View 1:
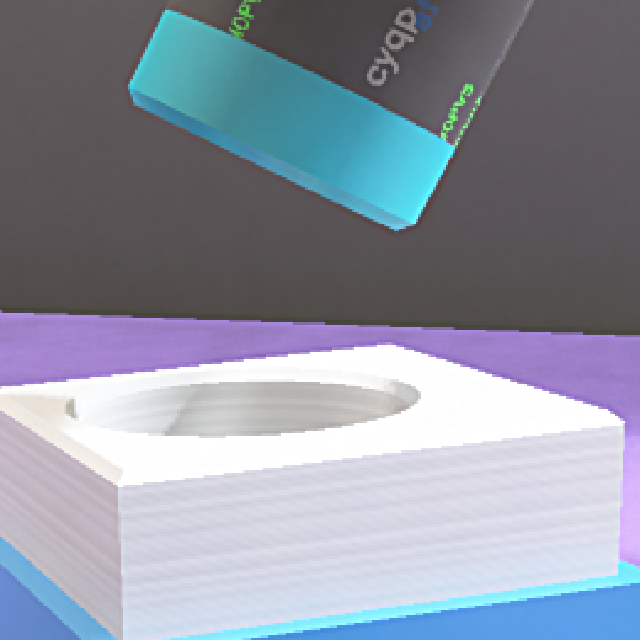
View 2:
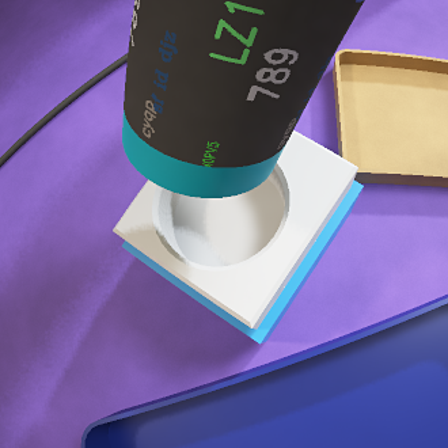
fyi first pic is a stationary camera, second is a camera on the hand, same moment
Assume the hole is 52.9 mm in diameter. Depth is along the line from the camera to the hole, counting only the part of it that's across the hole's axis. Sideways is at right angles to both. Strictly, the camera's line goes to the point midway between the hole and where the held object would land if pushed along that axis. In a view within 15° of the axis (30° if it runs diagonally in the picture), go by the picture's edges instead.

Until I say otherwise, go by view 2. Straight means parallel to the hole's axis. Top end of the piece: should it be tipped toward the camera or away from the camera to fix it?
toward

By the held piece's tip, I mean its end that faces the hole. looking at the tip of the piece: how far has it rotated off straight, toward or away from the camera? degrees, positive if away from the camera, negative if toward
-7.4°

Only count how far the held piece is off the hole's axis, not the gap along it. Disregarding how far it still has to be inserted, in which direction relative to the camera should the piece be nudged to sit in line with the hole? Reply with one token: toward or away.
toward

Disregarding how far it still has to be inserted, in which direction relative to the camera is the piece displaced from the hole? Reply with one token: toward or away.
away

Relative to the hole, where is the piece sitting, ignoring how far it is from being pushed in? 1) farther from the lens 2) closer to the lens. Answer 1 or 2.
1

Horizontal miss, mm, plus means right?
4 mm

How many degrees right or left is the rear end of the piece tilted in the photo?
27.6° right.

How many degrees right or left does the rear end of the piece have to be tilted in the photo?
27.6° left.

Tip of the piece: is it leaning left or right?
Left.
